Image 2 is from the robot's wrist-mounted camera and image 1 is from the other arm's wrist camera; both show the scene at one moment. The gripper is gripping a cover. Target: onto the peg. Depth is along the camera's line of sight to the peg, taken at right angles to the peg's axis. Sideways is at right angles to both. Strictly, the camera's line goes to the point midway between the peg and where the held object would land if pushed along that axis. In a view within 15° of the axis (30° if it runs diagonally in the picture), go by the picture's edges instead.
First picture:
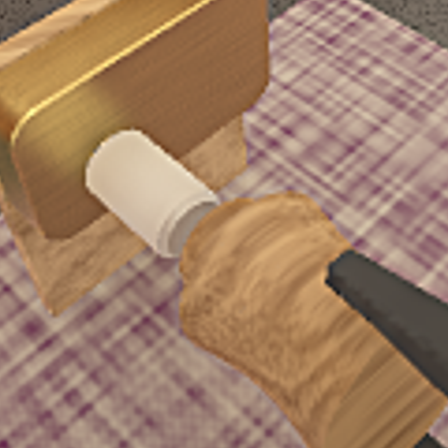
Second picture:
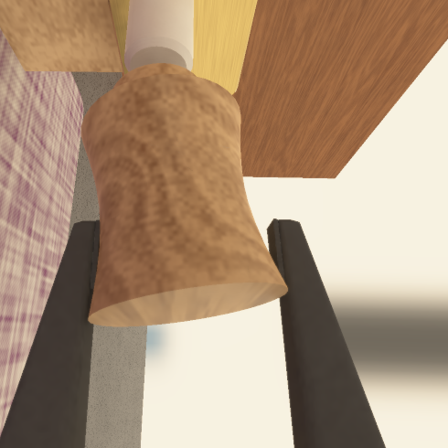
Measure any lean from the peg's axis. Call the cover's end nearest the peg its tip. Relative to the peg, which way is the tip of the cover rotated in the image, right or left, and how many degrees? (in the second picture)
Left, 9 degrees
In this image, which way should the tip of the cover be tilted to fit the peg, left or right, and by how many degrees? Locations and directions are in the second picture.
Right, 9 degrees
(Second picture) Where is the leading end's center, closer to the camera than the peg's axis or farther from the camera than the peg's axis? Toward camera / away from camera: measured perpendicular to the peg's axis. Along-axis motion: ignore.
Farther
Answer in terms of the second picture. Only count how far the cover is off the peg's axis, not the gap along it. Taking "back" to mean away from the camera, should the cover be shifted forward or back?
forward
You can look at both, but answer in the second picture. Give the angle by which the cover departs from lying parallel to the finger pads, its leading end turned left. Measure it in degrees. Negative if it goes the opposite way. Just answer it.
8
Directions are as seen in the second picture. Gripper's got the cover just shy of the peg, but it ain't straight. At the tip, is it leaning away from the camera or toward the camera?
Away
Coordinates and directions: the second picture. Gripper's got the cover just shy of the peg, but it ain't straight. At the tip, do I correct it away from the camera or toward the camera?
Toward
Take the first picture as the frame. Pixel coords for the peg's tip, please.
[193, 229]
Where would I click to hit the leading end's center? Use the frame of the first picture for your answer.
[224, 244]
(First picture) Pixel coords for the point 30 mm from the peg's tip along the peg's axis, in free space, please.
[268, 294]
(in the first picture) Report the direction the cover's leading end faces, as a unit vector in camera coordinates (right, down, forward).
[-0.65, -0.42, 0.63]
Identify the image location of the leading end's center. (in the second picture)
[157, 98]
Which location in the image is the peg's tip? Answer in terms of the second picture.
[158, 68]
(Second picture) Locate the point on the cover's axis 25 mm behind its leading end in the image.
[166, 163]
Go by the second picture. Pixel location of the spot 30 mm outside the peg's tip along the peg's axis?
[154, 148]
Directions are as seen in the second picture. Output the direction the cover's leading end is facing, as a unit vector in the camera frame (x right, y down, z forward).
[-0.14, -0.90, 0.41]
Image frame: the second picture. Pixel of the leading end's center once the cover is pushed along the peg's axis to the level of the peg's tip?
[158, 73]
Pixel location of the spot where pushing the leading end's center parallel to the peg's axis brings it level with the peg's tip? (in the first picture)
[200, 224]
